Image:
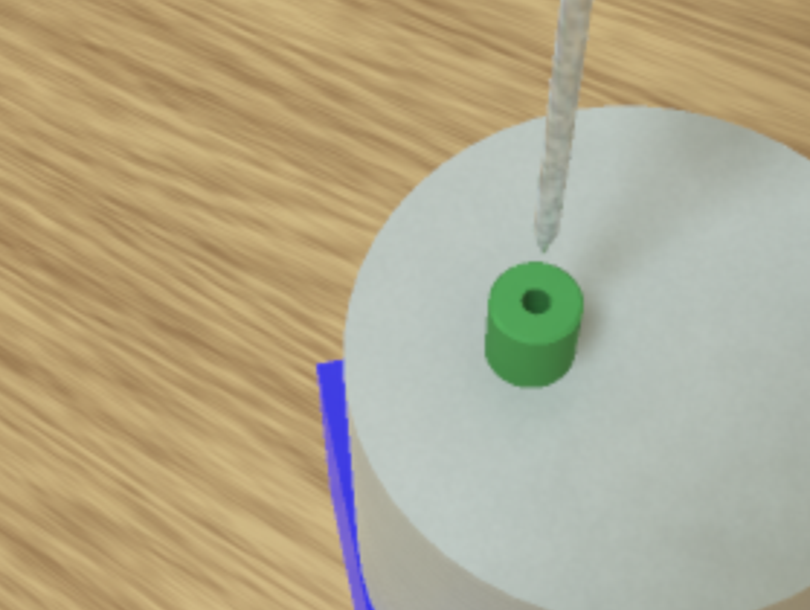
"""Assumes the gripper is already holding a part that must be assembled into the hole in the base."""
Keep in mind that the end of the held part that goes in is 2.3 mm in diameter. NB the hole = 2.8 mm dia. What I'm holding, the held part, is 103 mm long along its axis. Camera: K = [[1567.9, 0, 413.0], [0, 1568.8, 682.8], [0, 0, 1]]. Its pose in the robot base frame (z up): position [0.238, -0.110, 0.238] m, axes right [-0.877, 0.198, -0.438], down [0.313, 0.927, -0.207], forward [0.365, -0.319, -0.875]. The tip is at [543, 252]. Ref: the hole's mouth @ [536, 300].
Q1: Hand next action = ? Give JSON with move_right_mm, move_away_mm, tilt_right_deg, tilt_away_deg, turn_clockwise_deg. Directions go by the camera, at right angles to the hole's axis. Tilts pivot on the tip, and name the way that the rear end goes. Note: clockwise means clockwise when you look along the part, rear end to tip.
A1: {"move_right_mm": 0.0, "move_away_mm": 0.1, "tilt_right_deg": 0, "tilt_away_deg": 0, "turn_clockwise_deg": 0}

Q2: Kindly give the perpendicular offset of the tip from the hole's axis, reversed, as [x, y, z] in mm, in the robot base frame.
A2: [0.0, -0.1, 0.0]

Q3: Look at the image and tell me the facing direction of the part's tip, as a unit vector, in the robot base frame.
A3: [0.45, 0.00, -0.89]
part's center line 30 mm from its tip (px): [575, 8]
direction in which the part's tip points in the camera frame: [0.00, 0.33, 0.95]
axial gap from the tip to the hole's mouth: 8 mm
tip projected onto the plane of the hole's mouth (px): [536, 301]
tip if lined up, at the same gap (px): [542, 251]
